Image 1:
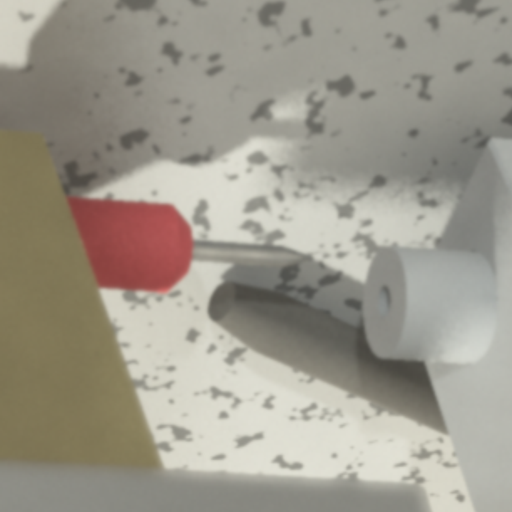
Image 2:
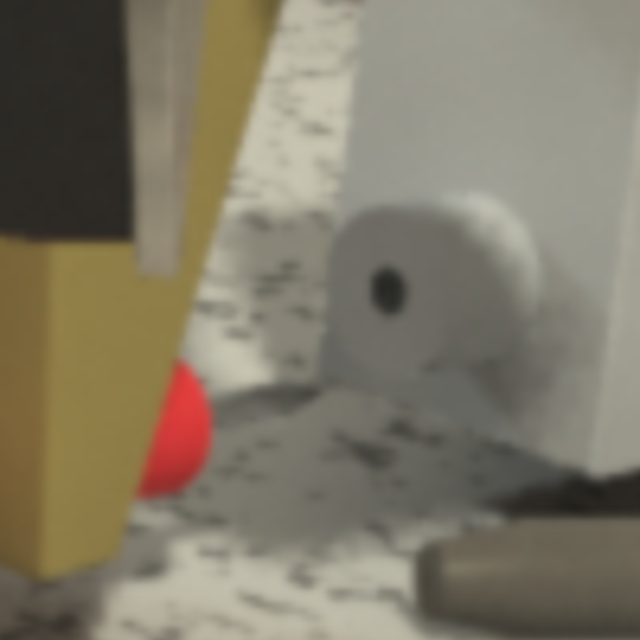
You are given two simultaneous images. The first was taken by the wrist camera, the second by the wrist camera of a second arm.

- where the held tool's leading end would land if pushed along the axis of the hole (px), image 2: (382, 379)
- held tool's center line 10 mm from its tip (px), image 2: (218, 410)
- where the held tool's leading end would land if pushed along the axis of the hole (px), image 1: (369, 262)
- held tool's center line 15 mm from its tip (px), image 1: (174, 248)

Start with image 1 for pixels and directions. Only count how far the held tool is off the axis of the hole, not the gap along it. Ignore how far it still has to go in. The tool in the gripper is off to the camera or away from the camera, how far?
Away from the camera, 5 mm.

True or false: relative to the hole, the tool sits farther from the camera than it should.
True

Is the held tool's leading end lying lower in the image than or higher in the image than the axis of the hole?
higher
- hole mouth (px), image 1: (384, 301)
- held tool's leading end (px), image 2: (321, 390)
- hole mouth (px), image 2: (388, 291)
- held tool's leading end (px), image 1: (313, 258)
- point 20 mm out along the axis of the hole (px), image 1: (193, 288)
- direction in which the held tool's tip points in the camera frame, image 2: [0.63, -0.11, 0.77]
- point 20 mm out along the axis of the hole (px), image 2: (183, 325)
